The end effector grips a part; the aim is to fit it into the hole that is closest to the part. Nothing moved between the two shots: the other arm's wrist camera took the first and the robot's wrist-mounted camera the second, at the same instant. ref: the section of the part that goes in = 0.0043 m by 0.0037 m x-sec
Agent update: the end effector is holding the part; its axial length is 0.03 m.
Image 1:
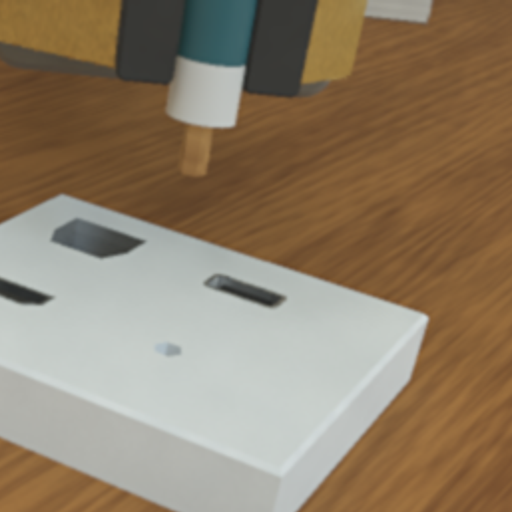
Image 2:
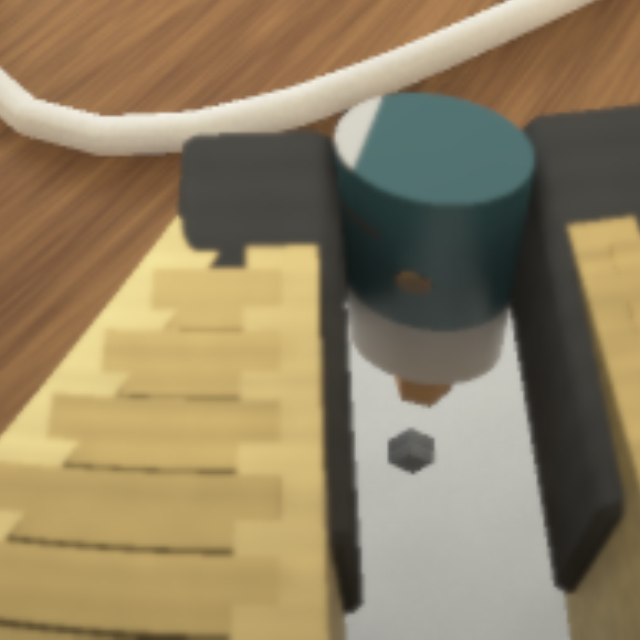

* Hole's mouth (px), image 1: (168, 349)
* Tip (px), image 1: (191, 171)
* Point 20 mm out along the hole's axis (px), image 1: (188, 228)
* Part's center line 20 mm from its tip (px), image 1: (214, 26)
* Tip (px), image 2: (423, 383)
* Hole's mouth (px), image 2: (411, 450)
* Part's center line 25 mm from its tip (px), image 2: (431, 199)
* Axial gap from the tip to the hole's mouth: 26.8 mm
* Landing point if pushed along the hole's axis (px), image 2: (416, 492)
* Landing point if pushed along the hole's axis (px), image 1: (165, 336)
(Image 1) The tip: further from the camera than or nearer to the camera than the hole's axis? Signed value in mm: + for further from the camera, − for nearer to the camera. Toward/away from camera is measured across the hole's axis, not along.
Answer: 4.4
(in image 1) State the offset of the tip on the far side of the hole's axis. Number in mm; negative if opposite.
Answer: 4.4
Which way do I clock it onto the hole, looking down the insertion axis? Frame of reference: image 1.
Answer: Clockwise
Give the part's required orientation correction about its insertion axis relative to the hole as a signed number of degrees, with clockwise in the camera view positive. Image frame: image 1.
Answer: 12°
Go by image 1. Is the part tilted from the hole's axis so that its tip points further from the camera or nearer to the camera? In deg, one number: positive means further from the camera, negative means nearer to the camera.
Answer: 0
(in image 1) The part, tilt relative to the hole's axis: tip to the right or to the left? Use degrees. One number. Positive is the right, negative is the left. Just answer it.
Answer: 0
